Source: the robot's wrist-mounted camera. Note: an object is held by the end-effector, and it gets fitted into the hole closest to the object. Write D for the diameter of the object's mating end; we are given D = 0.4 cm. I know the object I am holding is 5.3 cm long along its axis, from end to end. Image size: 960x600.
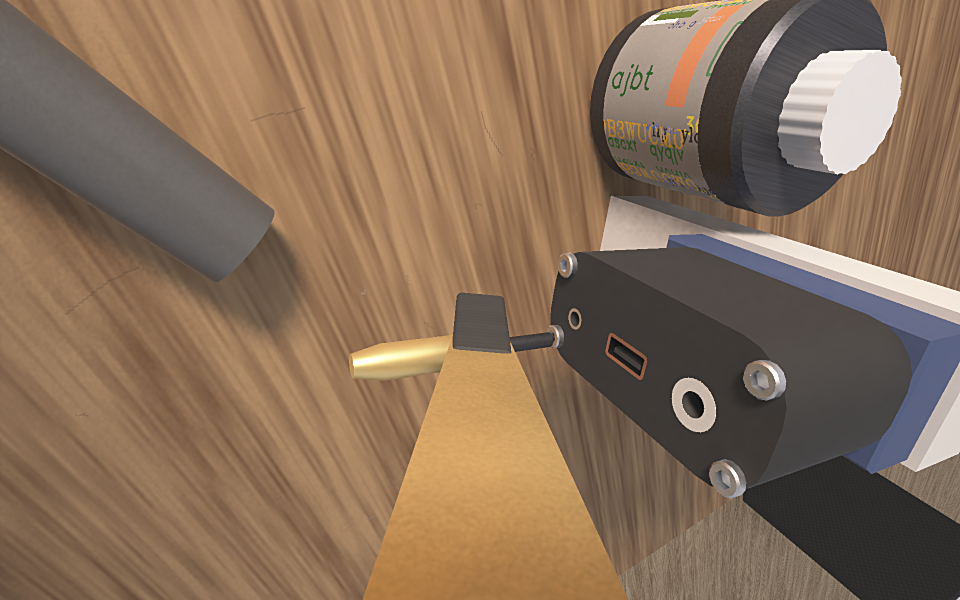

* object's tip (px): (550,339)
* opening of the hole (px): (574,318)
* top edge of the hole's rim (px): (573,311)
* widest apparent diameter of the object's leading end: 10 px
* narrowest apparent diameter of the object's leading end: 6 px
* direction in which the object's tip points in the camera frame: [0.90, -0.08, 0.42]
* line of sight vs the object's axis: 57 deg
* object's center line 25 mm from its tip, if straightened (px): (465,350)
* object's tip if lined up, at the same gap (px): (545,322)
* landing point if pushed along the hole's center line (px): (580,335)
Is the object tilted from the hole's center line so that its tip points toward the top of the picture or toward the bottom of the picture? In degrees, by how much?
0 deg
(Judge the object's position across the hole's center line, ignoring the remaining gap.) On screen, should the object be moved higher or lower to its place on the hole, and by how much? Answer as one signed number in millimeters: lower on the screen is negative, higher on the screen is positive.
+4.7 mm
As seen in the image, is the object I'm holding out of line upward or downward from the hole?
downward
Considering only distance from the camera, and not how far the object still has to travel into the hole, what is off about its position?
It is too close to the camera
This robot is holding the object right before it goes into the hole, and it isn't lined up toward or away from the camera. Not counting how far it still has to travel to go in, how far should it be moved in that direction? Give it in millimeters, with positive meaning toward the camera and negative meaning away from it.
-1.6 mm
